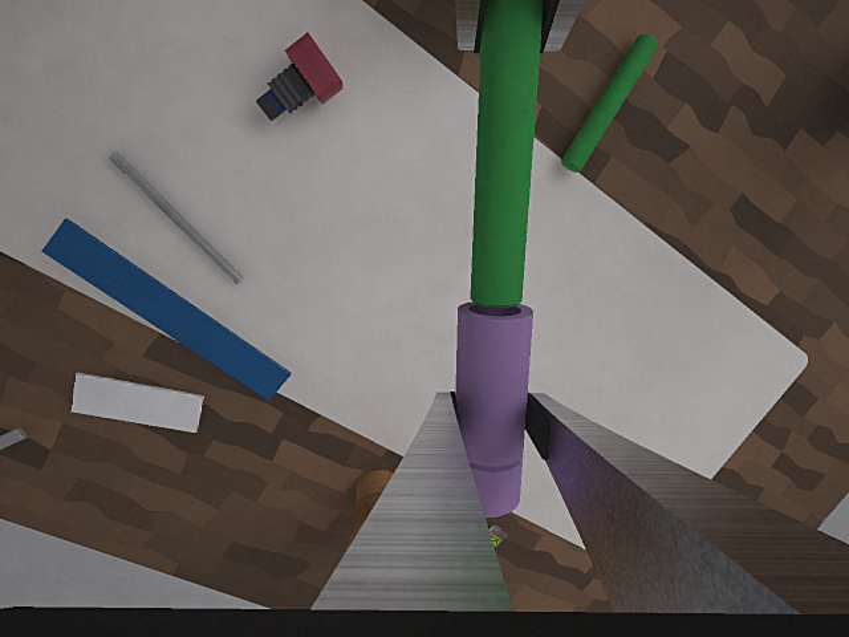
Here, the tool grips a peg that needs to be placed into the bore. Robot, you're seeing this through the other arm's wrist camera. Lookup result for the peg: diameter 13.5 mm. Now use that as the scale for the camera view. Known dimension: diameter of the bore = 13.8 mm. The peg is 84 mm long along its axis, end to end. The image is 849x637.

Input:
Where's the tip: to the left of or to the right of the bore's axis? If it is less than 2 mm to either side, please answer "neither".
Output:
neither
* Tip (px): (495, 302)
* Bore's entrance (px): (495, 309)
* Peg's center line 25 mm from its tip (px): (501, 204)
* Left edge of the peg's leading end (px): (473, 301)
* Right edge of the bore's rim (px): (521, 310)
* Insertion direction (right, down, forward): [-0.01, 0.96, 0.27]
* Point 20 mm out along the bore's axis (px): (498, 232)
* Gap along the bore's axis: 2.0 mm
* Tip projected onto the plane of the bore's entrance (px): (495, 309)
